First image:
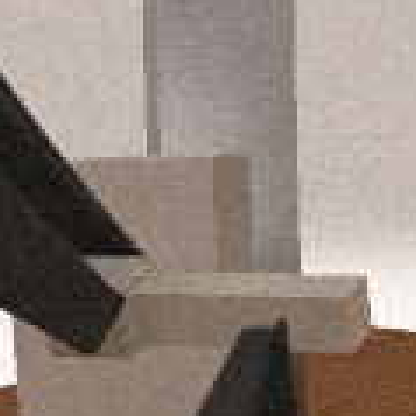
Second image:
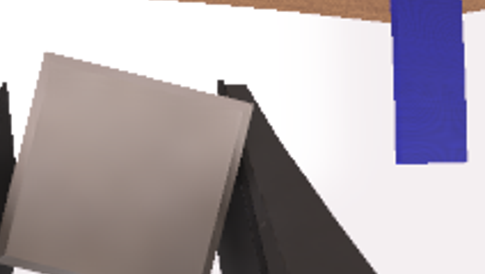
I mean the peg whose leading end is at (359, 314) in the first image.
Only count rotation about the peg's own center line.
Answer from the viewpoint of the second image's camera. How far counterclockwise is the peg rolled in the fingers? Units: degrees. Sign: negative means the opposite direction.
-15
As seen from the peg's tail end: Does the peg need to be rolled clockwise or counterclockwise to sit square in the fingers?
Counterclockwise
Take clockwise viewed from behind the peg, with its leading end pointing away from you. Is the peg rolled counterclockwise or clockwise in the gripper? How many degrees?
Clockwise, 15°
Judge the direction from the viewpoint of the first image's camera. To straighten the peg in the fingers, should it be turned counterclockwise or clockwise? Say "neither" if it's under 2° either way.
Clockwise
